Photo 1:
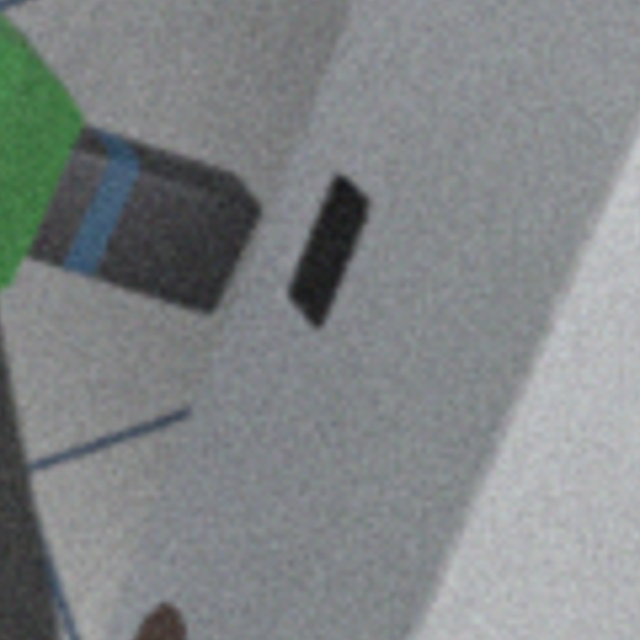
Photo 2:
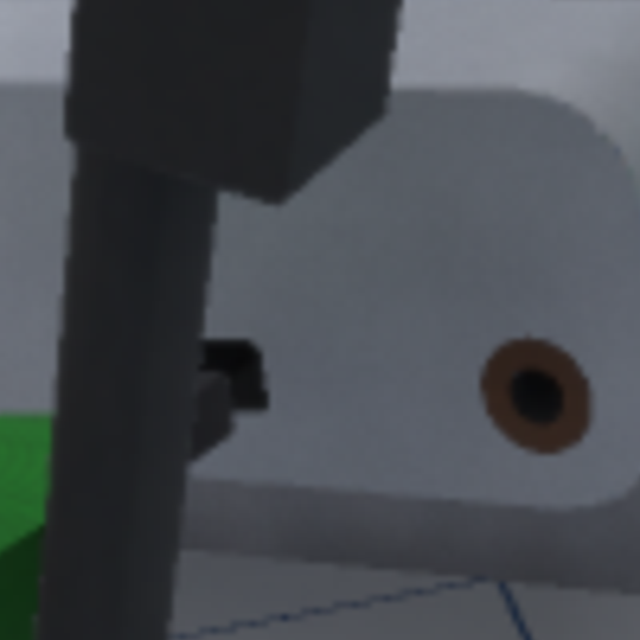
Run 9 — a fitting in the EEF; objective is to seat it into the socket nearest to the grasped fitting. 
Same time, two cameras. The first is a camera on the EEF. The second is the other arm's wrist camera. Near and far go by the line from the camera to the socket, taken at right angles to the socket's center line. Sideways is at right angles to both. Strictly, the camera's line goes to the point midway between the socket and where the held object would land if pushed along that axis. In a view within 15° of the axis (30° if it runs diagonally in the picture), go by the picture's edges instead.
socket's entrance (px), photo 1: (328, 249)
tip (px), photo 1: (226, 245)
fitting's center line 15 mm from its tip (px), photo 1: (24, 180)
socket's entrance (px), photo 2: (222, 375)
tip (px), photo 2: (196, 398)
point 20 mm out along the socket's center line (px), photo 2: (113, 454)
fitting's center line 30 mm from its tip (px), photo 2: (12, 525)
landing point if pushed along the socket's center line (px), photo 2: (234, 370)
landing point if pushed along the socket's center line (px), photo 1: (323, 272)
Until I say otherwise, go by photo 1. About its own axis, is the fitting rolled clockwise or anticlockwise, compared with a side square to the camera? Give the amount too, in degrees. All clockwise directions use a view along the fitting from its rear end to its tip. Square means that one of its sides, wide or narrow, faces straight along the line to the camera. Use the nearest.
clockwise, 16°
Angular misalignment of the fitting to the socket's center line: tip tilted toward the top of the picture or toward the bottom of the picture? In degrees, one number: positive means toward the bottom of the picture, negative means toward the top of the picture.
2
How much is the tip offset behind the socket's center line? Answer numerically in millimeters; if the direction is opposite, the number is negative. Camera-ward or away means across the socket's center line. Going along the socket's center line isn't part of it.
-0.2
